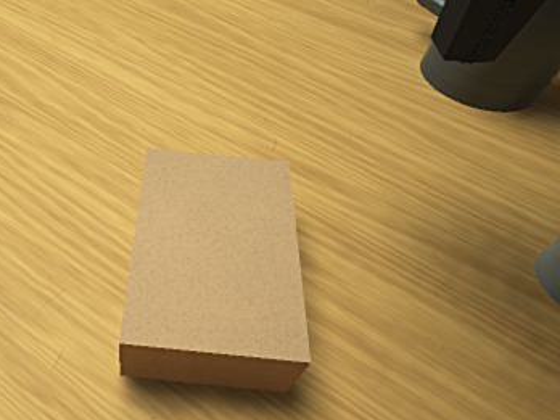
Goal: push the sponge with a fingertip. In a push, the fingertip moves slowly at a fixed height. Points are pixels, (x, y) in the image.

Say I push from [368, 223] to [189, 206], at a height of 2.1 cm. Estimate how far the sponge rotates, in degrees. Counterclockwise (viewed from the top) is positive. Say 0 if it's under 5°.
38
